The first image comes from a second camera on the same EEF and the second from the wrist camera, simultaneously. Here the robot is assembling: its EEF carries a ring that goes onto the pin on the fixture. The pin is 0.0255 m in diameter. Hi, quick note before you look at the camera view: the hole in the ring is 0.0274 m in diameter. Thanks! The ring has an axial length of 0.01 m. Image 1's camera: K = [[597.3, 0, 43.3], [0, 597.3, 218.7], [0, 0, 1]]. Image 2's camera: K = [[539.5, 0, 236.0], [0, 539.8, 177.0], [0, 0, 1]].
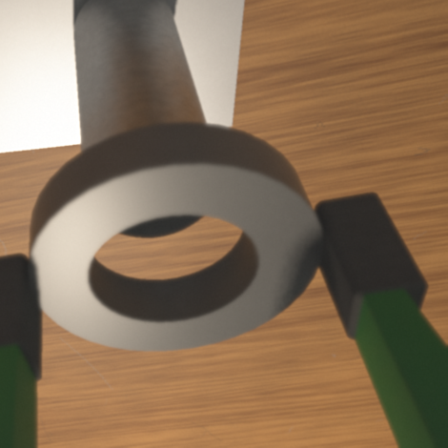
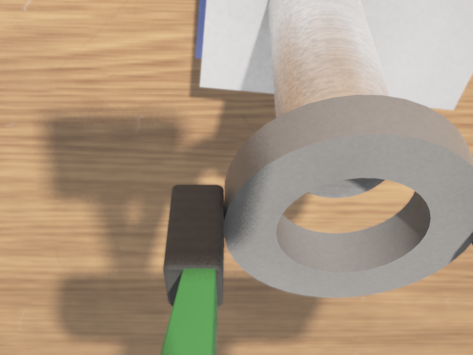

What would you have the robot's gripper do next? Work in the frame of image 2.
It's lined up and straight, so guide it straight on.
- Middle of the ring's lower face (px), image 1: (163, 229)
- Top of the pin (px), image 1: (154, 198)
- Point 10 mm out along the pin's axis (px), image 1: (161, 239)
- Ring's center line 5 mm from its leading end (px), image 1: (167, 251)
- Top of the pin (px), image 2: (342, 163)
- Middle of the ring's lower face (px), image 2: (344, 189)
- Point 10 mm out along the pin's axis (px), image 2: (349, 200)
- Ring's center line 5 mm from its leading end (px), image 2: (348, 209)
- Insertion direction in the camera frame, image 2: [0.00, -0.73, 0.69]
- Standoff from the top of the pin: 0.008 m
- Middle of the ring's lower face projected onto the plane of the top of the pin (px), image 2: (339, 161)
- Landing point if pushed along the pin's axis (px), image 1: (158, 199)
